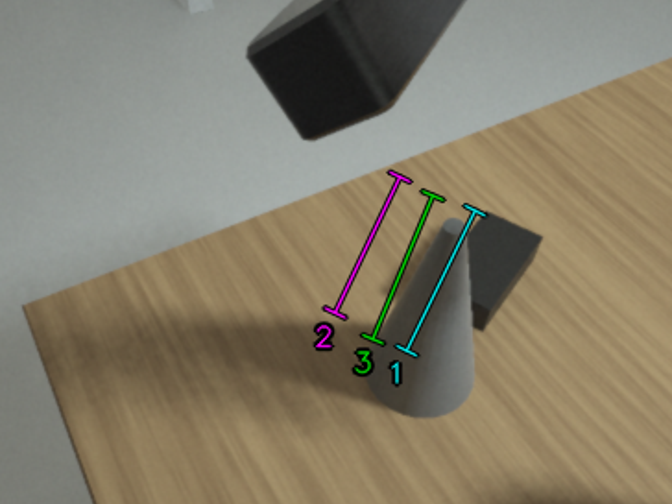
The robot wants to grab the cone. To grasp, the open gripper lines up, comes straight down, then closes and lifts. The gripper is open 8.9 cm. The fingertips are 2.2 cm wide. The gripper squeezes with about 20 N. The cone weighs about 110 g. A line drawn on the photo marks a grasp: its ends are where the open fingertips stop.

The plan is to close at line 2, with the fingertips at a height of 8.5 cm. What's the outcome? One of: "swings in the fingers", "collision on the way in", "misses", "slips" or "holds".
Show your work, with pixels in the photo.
Open fingertips: (335, 312) and (399, 177)
Way in: clear.
Between the pads: nothing. They close 1.4 cm to the side of it.
Answer: misses
